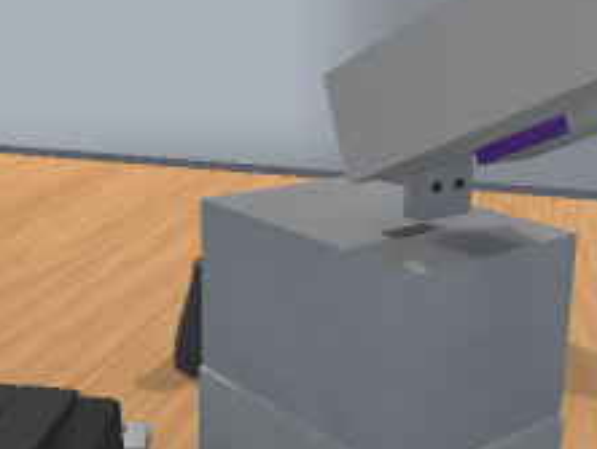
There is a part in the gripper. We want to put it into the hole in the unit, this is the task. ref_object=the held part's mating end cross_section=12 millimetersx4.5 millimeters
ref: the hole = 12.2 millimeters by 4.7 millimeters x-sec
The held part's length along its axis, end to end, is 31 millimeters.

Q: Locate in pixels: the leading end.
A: [437, 214]

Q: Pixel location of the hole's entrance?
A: [411, 230]

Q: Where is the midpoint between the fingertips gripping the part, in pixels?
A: [433, 120]

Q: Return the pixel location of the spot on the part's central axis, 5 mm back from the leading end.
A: [438, 186]

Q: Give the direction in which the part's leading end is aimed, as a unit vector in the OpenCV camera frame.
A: [-0.03, 0.97, 0.24]

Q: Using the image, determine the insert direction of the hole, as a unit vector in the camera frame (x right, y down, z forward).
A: [-0.03, 0.97, 0.24]

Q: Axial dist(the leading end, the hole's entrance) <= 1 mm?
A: No

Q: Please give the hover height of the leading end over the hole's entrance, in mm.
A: 3

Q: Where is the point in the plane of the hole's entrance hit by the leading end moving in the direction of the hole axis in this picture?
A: [436, 230]

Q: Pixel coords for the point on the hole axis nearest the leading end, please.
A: [412, 213]

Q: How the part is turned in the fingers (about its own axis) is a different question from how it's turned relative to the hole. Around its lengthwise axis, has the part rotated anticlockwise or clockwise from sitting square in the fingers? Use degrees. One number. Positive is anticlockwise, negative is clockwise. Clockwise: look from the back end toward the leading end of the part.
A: 0

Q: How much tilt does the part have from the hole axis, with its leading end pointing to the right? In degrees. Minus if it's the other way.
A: 0

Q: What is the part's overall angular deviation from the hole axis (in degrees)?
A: 0
